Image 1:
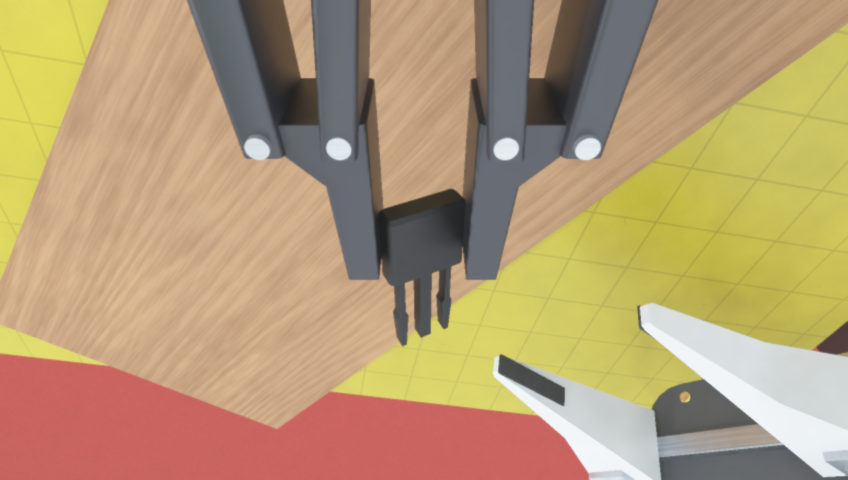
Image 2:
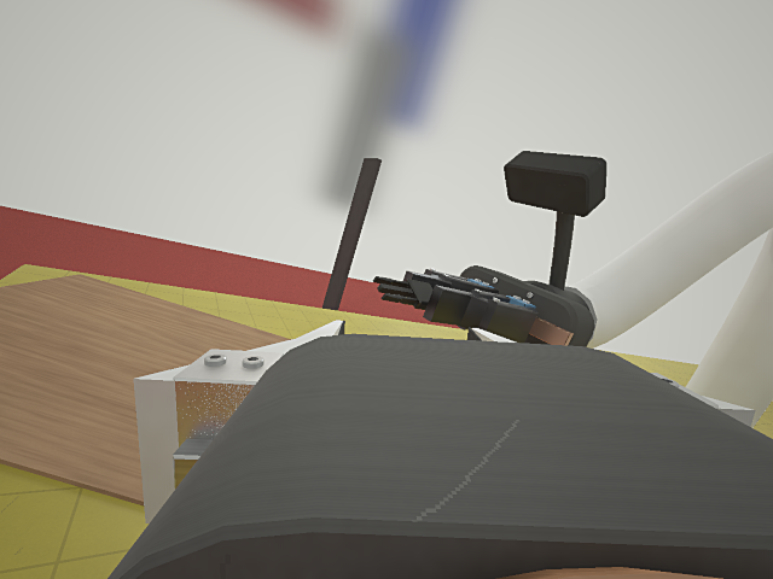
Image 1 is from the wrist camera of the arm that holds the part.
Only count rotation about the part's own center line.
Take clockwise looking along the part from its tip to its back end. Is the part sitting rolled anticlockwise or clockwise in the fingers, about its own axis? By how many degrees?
27° clockwise

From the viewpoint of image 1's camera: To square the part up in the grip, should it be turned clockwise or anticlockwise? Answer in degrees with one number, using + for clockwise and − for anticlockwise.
27

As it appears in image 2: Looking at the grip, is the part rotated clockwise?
yes

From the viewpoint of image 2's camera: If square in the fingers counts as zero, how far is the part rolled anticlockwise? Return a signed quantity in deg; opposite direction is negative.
-27
